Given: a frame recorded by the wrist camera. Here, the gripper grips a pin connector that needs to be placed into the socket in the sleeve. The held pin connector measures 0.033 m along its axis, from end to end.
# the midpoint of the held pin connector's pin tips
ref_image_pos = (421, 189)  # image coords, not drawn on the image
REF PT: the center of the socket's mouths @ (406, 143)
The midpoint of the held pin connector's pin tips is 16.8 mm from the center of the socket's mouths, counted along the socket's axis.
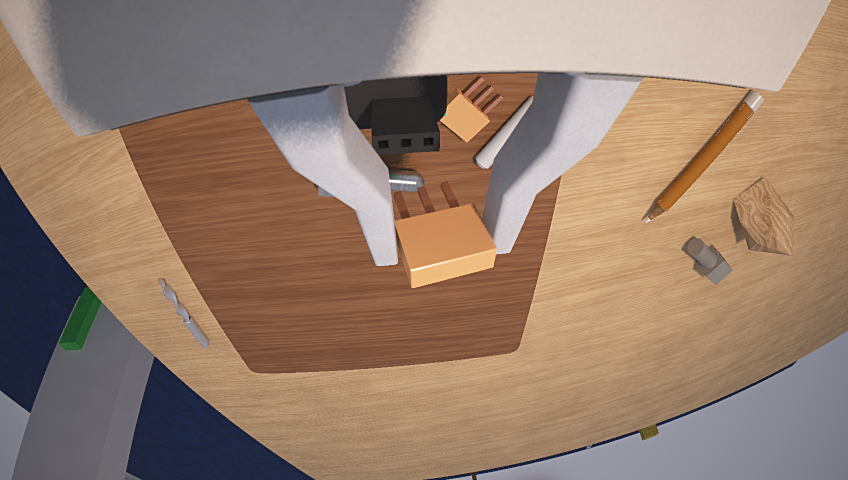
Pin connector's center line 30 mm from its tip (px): (450, 260)
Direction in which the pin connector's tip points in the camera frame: [-0.29, -0.74, 0.61]
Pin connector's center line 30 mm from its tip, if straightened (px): (431, 253)
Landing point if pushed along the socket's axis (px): (416, 162)
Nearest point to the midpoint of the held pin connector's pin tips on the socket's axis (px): (409, 169)
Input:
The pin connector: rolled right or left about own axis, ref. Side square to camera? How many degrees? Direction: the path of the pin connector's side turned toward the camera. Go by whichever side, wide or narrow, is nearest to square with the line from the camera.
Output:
Right, 15 degrees
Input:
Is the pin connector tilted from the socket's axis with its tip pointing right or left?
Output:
Left
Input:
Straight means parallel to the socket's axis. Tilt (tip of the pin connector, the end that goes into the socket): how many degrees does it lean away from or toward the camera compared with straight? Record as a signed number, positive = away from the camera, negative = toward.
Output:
-9°
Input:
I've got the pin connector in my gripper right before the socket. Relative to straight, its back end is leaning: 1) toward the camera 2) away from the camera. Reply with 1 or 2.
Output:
2
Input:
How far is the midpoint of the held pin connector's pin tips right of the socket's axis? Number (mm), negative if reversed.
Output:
3
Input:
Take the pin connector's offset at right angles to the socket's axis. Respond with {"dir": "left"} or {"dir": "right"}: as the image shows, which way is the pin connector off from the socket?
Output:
{"dir": "right"}
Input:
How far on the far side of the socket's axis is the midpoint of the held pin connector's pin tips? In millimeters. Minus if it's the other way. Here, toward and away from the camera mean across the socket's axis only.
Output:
9
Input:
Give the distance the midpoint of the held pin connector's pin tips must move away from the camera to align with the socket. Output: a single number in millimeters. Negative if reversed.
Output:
-9
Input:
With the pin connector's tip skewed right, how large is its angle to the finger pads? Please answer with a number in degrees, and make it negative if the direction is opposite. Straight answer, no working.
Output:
-10
